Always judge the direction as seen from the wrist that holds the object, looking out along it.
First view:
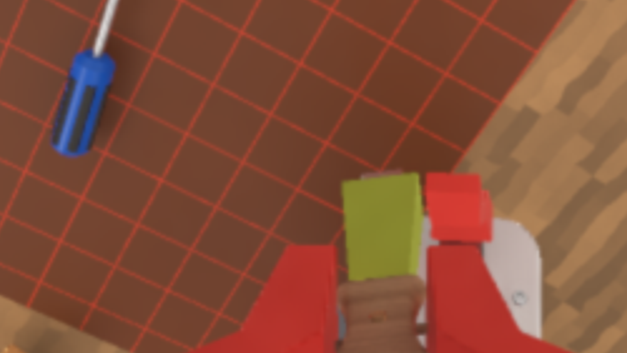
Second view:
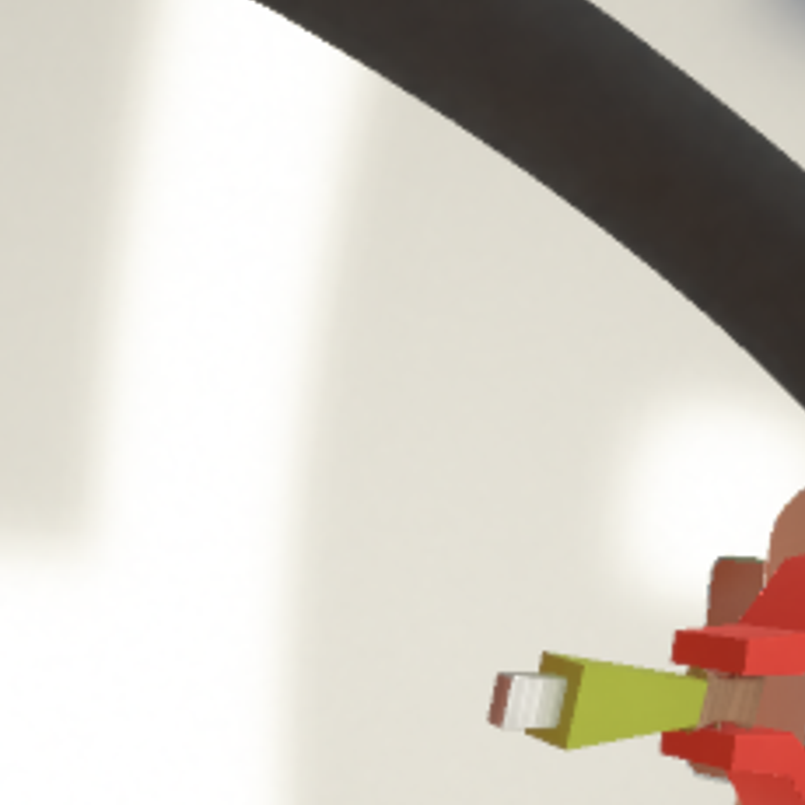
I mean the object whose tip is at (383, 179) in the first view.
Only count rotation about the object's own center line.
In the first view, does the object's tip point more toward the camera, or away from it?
away
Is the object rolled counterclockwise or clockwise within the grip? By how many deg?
7 deg counterclockwise
